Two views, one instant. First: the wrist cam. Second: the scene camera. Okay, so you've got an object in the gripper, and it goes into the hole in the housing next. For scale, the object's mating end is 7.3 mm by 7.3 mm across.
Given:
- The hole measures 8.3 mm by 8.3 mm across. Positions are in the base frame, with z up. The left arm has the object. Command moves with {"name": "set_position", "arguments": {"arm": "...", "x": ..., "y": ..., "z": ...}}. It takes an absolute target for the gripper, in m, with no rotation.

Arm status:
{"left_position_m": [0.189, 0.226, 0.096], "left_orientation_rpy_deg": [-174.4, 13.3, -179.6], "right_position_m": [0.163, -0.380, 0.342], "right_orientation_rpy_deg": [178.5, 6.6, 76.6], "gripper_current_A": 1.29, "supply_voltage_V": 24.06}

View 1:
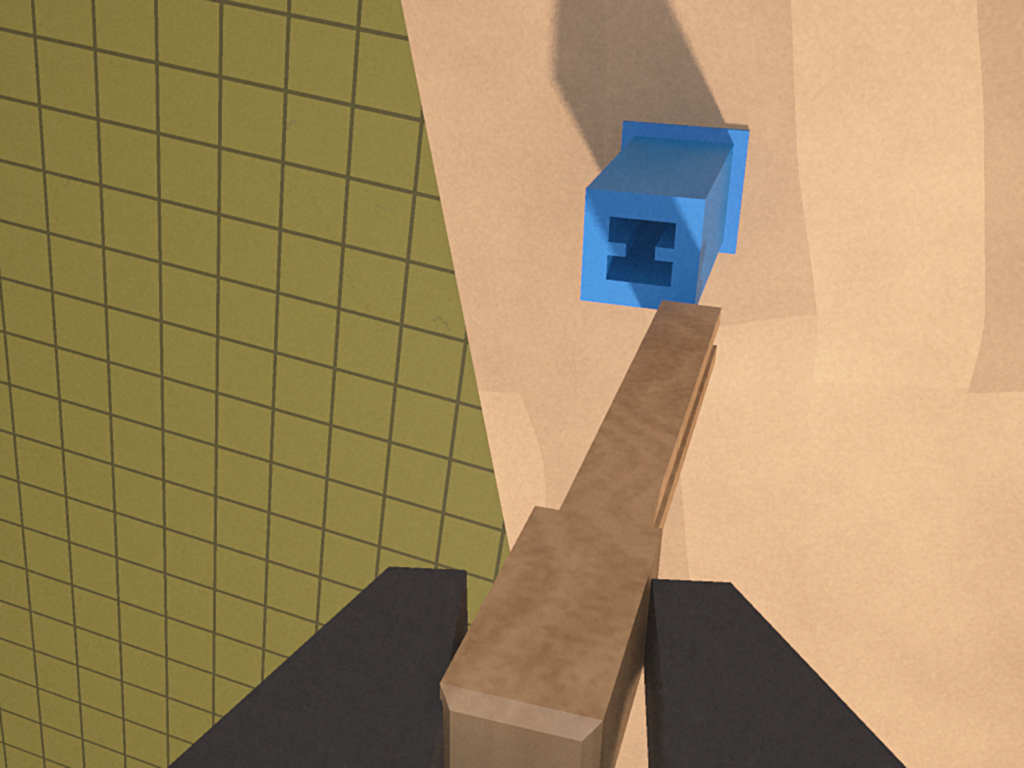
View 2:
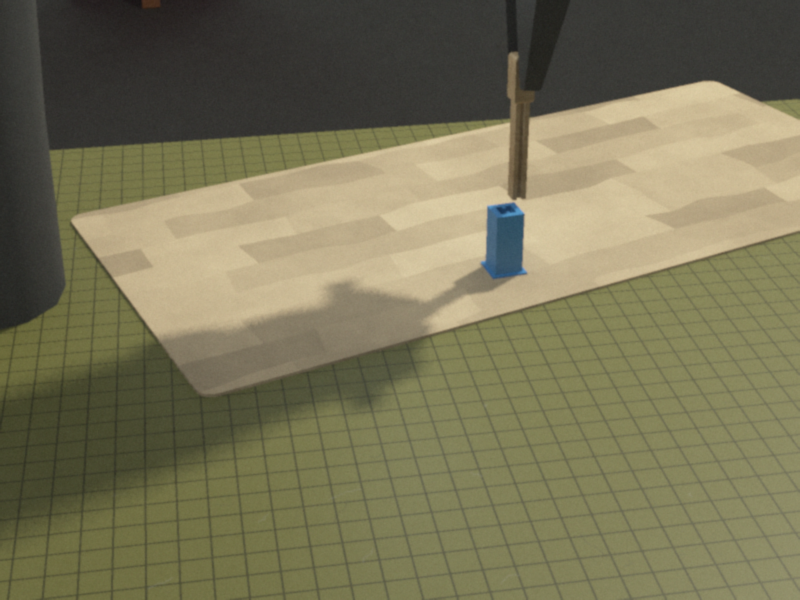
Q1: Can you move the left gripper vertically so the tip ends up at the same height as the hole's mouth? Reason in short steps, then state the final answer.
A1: Now at [0.189, 0.226, 0.096]
Move by [0.000, 0.000, -0.003]
x: 0.189 + 0.000 = 0.189
y: 0.226 + 0.000 = 0.226
z: 0.096 - 0.003 = 0.093
Answer: {"name": "set_position", "arguments": {"arm": "left", "x": 0.189, "y": 0.226, "z": 0.093}}
